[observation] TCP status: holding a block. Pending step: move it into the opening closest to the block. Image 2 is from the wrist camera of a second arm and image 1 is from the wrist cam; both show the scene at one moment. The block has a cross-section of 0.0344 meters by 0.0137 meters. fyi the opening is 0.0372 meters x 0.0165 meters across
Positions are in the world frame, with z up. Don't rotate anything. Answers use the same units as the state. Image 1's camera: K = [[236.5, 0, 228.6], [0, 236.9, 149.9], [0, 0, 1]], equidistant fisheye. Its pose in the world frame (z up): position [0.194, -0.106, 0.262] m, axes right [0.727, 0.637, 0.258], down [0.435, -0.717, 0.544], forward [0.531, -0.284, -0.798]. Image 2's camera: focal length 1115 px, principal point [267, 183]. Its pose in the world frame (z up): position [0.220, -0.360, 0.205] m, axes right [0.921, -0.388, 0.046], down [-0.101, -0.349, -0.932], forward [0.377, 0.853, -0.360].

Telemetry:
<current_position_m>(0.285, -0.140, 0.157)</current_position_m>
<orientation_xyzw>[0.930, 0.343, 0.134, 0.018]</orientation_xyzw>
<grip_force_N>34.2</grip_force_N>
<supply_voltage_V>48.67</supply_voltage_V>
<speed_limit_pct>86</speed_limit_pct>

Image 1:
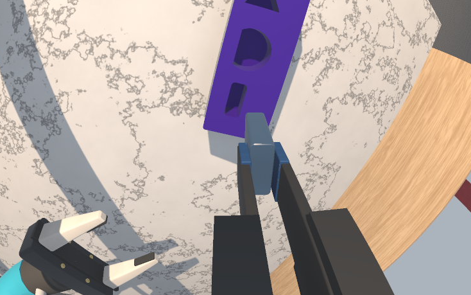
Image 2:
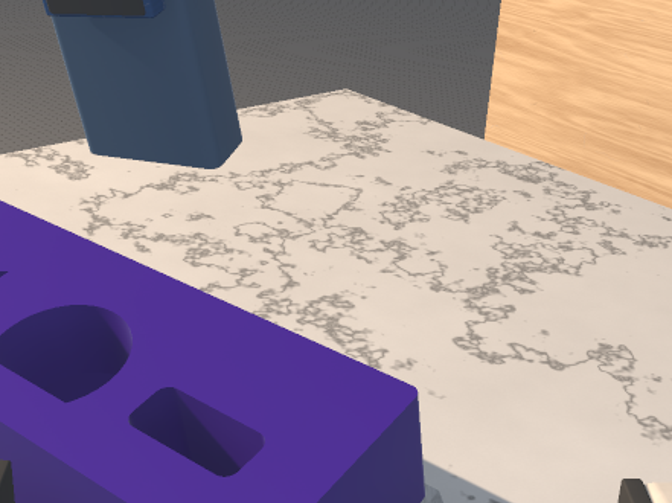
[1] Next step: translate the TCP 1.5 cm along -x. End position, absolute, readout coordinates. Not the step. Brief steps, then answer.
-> Now at (0.285, -0.140, 0.157)
Move by (-0.015, 0.000, 0.000)
x: 0.285 - 0.015 = 0.270
y: -0.140 + 0.000 = -0.140
z: 0.157 + 0.000 = 0.157
Answer: (0.270, -0.140, 0.157)
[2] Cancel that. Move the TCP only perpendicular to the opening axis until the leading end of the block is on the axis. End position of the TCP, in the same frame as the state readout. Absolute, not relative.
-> (0.276, -0.147, 0.154)
